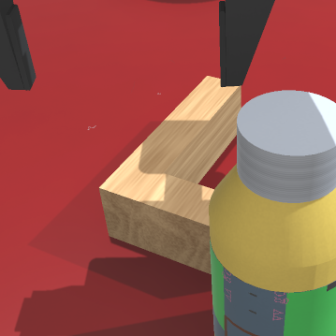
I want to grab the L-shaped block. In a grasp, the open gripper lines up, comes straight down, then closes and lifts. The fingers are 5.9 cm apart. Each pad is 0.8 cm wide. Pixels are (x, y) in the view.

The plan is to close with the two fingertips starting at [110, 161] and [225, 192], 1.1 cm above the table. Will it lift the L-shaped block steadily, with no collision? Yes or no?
Yes
